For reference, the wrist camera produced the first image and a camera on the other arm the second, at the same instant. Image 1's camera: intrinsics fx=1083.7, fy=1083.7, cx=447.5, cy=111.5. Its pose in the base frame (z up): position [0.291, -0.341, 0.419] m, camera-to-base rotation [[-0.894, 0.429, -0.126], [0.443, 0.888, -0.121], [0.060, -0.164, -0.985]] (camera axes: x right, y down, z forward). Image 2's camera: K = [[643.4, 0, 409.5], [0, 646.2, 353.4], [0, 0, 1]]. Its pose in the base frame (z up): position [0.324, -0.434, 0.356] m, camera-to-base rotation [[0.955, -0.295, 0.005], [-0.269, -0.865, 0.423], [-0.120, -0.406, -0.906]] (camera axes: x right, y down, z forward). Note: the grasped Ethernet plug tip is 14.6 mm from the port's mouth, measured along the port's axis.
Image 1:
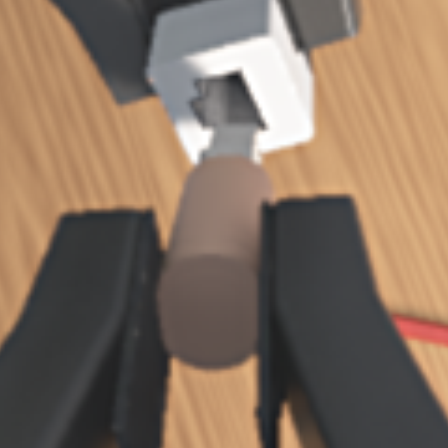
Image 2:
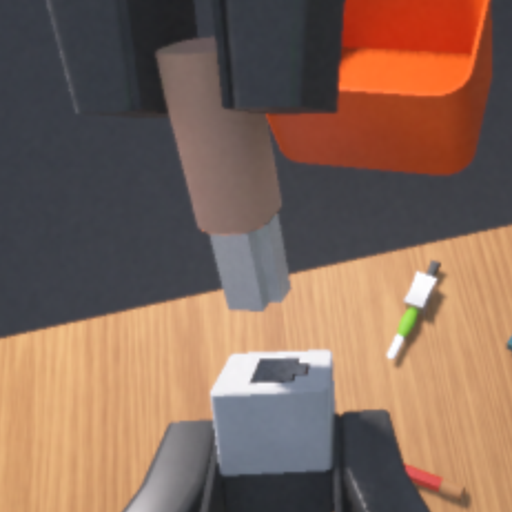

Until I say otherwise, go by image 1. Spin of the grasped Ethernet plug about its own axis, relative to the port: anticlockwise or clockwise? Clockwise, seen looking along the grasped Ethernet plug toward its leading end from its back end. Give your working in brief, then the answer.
Across its leading end, its midline runs from [208, 161] to [268, 158]
Matched to the port, that would run from [210, 168] to [267, 151]
So it's rolled about 15° clockwise
So: Clockwise
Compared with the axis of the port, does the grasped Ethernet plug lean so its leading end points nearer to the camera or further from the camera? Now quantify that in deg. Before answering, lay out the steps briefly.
If it were straight, the grasped Ethernet plug would be seen about 40° from end-on
It's seen about 25° from end-on
Its back end leans 40 - 25 = 15° nearer to the camera, so its leading end points further from the camera
So: 15 deg further
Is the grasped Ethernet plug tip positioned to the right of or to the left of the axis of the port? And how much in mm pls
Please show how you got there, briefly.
Leading end at [238, 160], port at [232, 105]
Gap along the axis ≈ 14.6 mm
Pushed straight in, it lands at [243, 101]
Its miss has a component of 10.7 px to the right
Scale that way ≈ 6.37 px/mm
Offset = 10.7 / 6.37 = 1.7 mm
So: 1.7 mm right
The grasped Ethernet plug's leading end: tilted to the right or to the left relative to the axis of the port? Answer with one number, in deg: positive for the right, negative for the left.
3
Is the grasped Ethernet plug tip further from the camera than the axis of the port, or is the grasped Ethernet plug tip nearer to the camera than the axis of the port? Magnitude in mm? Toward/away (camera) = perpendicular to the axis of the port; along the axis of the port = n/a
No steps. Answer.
1.0 mm nearer
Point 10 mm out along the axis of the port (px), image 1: [228, 145]
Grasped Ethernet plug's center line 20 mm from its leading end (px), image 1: [227, 224]
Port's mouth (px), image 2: [275, 369]
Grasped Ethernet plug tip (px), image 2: [258, 295]
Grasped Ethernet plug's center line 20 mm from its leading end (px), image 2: [235, 188]
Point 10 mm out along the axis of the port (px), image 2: [271, 319]
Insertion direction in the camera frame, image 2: [0.01, 0.94, 0.33]
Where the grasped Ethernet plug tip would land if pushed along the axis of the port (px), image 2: [265, 370]
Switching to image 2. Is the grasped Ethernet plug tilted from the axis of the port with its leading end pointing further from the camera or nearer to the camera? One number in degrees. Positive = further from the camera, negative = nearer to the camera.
14
